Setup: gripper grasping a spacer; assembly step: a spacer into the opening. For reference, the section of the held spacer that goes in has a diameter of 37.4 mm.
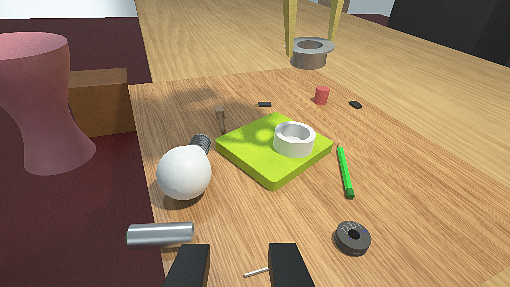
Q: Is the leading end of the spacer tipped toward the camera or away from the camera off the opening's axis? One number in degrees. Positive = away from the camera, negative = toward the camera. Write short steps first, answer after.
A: If it were straight, the spacer would be seen about 72° from end-on
It's seen about 68° from end-on
Its back end leans 72 - 68 = 4° toward the camera, so its leading end points away from the camera
Answer: +4
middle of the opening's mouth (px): (295, 131)
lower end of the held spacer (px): (307, 62)
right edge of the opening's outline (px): (310, 134)
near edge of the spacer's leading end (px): (306, 69)
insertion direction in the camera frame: [-0.06, 0.81, 0.59]
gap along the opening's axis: 88.7 mm
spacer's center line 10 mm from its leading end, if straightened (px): (309, 53)
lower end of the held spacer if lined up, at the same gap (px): (307, 62)
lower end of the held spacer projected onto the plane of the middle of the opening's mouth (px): (295, 131)
